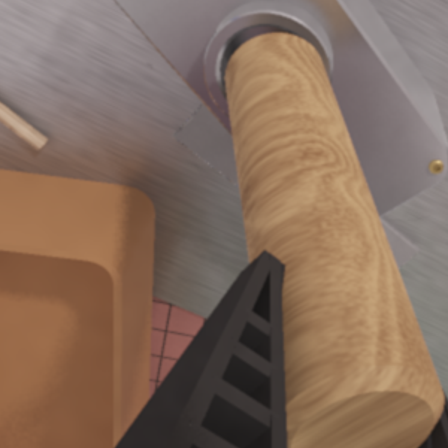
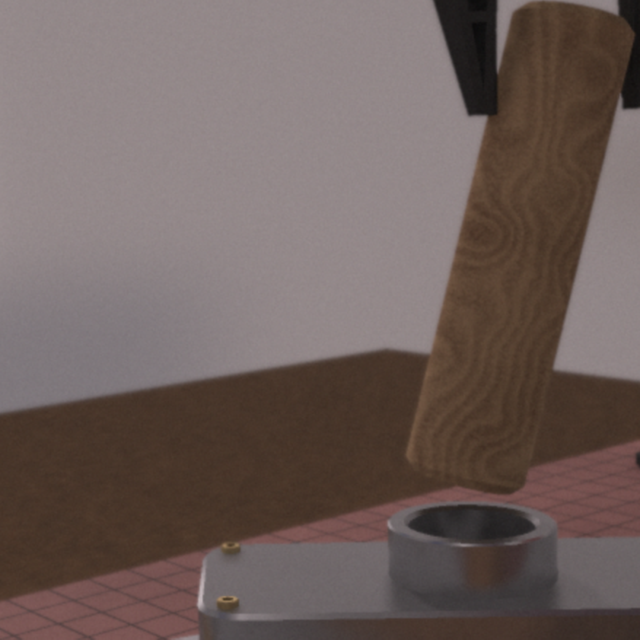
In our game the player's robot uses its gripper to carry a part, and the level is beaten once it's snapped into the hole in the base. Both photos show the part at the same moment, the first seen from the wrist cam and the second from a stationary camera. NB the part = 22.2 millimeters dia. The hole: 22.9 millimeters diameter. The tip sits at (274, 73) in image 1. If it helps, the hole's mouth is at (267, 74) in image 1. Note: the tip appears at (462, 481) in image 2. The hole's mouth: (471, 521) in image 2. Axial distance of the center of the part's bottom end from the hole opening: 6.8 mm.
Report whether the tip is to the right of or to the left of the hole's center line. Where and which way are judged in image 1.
Right
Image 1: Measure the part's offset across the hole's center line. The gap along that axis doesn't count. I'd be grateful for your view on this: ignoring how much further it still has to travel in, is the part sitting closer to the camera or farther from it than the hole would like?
closer
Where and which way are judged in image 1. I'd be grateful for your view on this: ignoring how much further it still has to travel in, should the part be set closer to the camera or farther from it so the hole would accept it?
farther
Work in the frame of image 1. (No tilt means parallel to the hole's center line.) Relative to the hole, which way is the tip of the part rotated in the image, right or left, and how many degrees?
Left, 15 degrees
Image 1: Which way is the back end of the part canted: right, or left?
It's canted right.
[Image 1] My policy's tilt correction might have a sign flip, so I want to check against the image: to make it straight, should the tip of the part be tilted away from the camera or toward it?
The tip should be tilted away from the camera.
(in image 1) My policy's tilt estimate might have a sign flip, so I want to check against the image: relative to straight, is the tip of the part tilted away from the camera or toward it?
The tip is tilted toward the camera.
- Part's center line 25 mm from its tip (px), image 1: (289, 137)
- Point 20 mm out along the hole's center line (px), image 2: (469, 414)
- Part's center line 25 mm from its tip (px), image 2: (493, 351)
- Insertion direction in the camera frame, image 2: [0.04, 0.99, 0.11]
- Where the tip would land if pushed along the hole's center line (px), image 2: (462, 516)
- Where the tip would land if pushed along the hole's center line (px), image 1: (276, 62)
